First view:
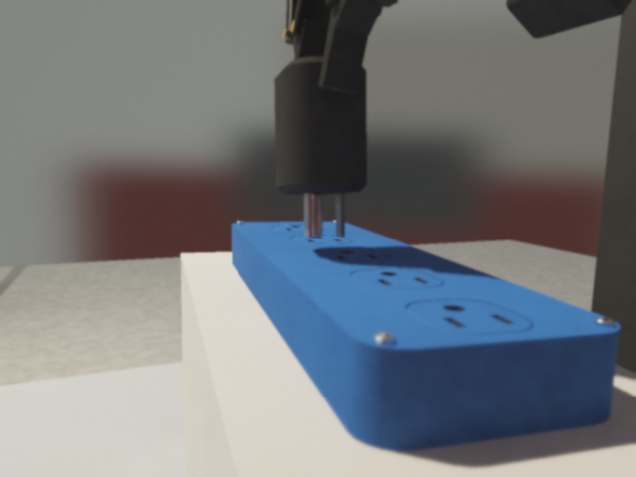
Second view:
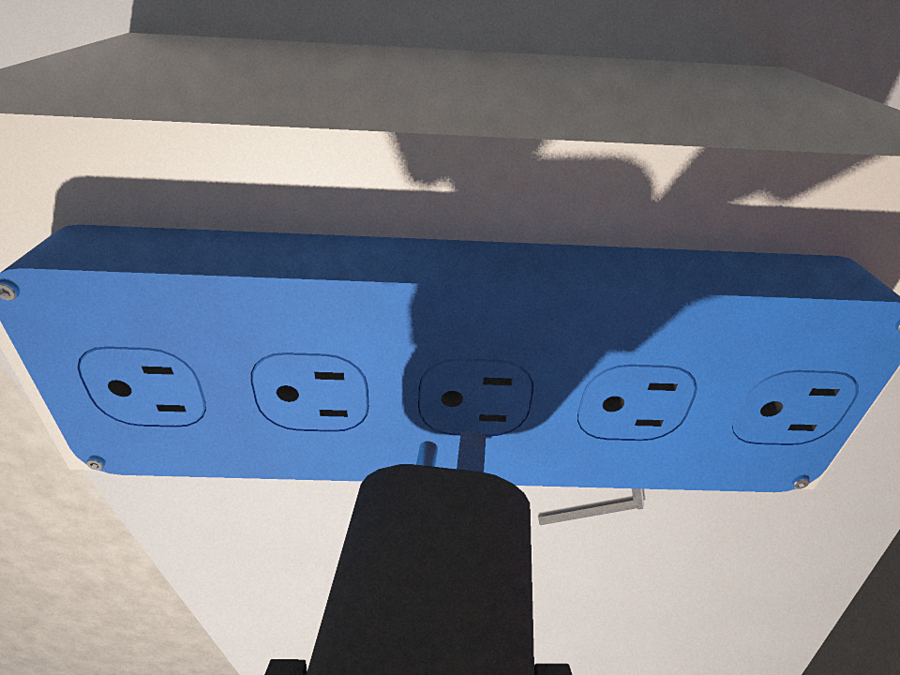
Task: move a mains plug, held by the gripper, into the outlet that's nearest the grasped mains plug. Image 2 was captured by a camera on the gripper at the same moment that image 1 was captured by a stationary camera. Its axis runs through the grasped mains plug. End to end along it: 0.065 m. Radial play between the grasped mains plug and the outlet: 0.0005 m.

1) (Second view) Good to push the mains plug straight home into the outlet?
Not yet. Tilt the mains plug's tail end 6.0 degrees right, pivoting on its tip. Shift the mains plug 6.4 mm right and 10.5 mm to the near side. Then push it straight in.
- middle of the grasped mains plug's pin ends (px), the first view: (320, 236)
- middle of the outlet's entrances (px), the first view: (351, 255)
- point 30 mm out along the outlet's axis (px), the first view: (354, 177)
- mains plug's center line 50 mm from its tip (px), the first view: (319, 107)
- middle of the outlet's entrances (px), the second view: (475, 399)
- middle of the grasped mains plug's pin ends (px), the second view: (451, 448)
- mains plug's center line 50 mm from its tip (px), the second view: (425, 656)
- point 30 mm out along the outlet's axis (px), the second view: (481, 497)
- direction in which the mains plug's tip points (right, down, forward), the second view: [0.10, -0.59, 0.80]
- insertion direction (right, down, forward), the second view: [-0.01, -0.59, 0.81]
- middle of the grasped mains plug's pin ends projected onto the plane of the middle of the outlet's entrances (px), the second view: (451, 429)
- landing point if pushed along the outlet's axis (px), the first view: (320, 253)
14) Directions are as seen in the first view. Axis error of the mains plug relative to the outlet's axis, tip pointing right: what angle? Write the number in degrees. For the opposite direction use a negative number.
2.4
